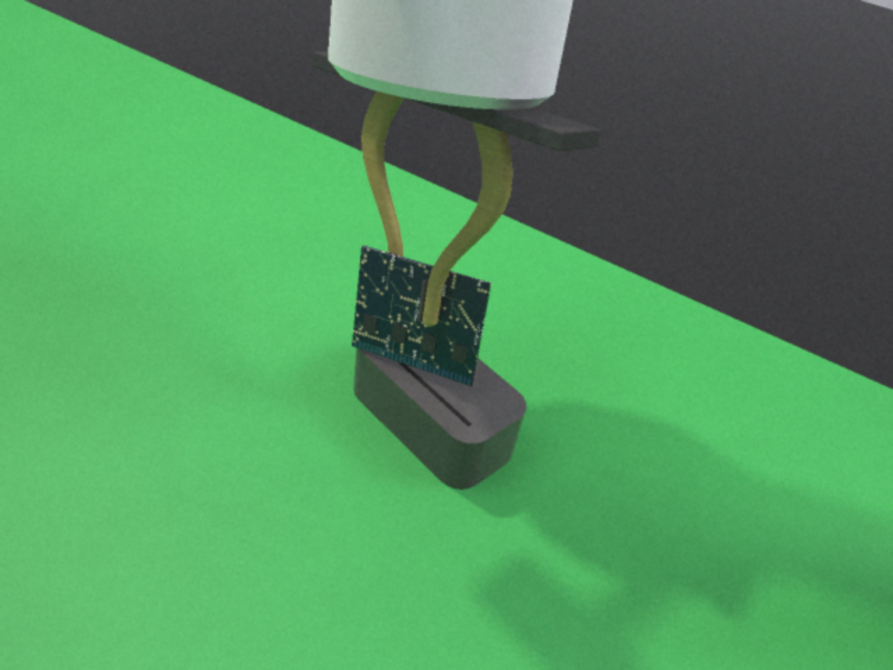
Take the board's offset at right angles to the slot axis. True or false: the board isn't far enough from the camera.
False
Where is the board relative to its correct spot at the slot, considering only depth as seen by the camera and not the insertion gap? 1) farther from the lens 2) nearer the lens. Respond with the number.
1
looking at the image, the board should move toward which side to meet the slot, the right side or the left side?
the right side
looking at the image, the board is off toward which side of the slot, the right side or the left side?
the left side
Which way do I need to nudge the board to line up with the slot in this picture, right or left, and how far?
Right, 7 mm
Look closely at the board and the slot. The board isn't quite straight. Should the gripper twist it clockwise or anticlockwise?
clockwise
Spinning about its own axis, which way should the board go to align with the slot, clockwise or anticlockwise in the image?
It should go clockwise.
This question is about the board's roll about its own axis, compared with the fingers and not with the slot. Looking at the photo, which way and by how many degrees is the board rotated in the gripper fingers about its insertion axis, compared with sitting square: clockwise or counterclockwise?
counterclockwise, 23°
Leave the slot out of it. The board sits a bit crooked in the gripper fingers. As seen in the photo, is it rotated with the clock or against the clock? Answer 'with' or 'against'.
against
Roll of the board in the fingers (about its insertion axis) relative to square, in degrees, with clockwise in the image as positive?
-23°
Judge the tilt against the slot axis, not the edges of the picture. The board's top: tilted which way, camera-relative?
Away from the camera.
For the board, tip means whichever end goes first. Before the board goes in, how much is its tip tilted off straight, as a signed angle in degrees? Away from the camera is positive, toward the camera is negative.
-15°
